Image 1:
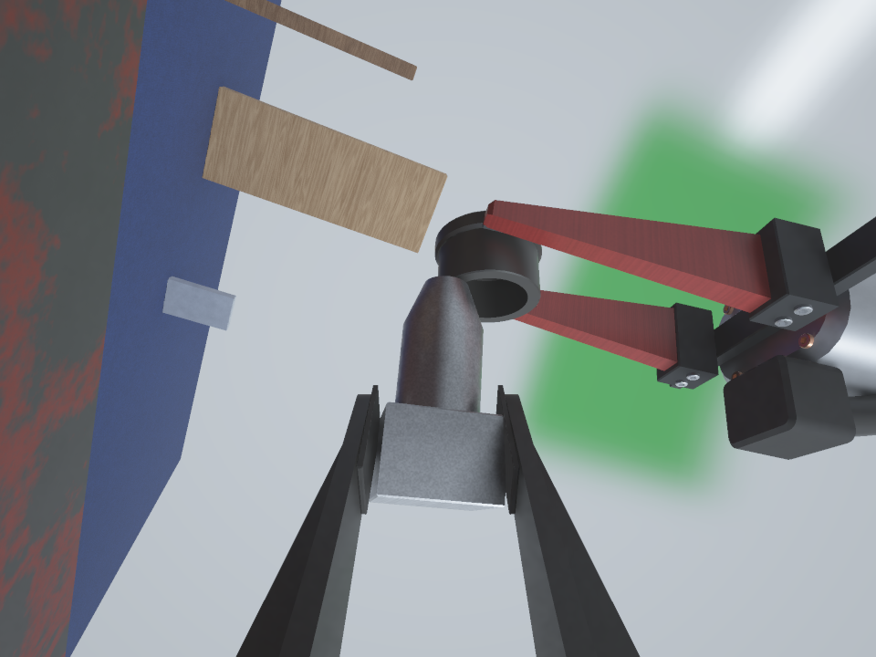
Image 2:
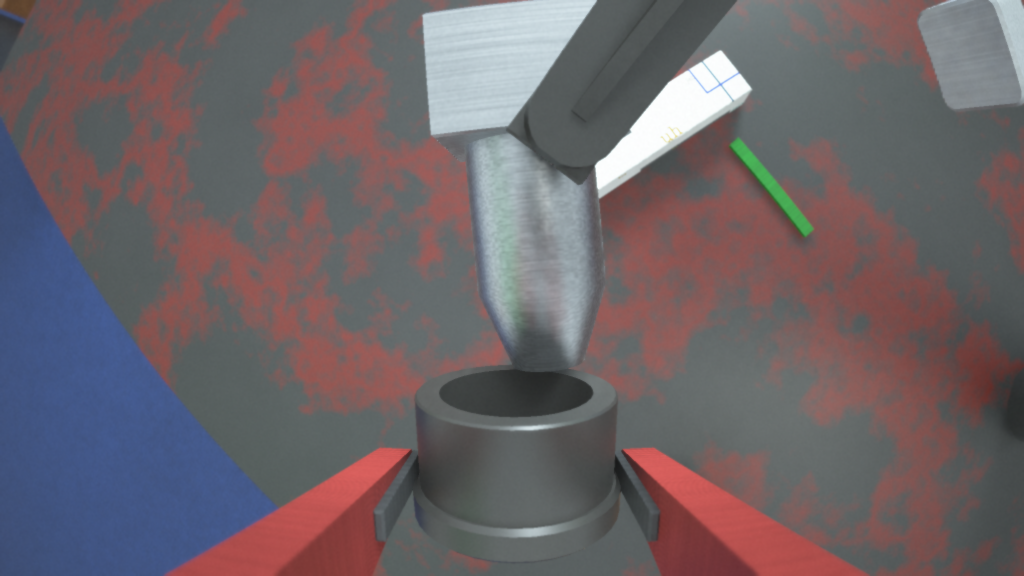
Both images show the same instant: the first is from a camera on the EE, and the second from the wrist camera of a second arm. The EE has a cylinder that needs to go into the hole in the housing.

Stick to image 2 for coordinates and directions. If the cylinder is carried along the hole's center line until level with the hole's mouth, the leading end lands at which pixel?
(548, 366)
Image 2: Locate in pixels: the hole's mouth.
(516, 390)
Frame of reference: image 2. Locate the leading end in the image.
(548, 362)
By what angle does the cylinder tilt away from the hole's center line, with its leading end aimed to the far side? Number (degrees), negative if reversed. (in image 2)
-1.1
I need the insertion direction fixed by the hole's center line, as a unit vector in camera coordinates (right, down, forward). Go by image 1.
[0.04, -0.89, 0.45]
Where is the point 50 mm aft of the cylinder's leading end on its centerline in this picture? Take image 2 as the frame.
(526, 119)
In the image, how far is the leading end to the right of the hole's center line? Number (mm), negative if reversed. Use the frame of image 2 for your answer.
+6.2
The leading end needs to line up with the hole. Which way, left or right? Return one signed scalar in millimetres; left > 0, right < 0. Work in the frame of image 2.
+6.2
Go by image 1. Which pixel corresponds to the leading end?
(446, 286)
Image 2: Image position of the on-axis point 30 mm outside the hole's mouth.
(515, 218)
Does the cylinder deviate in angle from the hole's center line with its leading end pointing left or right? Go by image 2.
right
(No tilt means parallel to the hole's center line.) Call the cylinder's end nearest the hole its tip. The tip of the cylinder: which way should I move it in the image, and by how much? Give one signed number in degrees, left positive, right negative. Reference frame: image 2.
5.1°
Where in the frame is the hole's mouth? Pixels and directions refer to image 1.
(488, 299)
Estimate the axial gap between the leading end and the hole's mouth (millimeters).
0.8 mm
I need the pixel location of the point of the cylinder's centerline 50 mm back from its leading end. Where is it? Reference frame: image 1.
(435, 437)
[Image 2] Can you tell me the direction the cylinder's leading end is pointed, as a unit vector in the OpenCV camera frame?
[0.09, 0.99, 0.11]
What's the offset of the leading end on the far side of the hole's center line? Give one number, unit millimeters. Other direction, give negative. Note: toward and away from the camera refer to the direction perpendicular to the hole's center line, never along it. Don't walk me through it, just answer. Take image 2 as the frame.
+16.3
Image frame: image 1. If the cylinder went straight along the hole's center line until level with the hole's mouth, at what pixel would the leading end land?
(446, 284)
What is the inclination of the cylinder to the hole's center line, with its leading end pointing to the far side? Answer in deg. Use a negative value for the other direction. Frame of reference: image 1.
-4.7
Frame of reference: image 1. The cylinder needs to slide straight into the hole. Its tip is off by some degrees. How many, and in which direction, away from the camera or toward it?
4.7 degrees, toward the camera.
